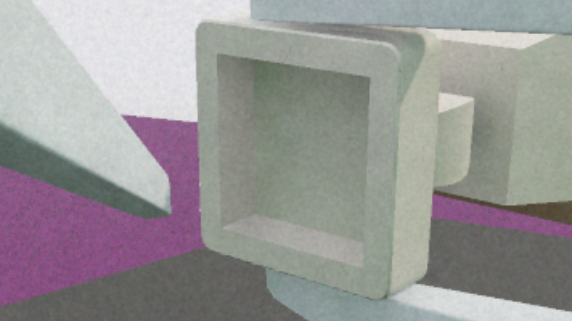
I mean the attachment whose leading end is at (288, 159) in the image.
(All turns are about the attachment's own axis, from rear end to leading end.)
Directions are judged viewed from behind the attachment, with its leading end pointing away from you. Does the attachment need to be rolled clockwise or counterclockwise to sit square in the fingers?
clockwise
